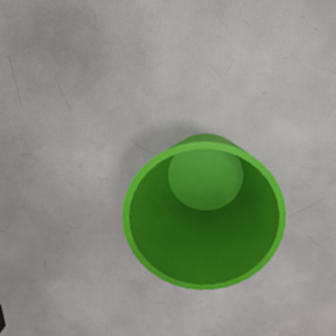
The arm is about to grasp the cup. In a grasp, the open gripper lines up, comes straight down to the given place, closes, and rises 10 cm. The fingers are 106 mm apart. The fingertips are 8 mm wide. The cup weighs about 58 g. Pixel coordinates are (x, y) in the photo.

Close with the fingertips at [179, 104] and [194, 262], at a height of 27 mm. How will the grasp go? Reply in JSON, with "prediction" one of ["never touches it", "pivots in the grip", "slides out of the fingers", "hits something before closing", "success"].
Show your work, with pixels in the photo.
Way in: clear.
The fingers overlap it by 44 mm from their tips.
Width at the pads: 78 mm
Once gripped, the pads press on it head-on.
Weight: about 58 g
Center of mass: [205, 192], 11 mm horizontally from the middle of where it's gripped
The pads can hold that.
Answer: {"prediction": "success"}
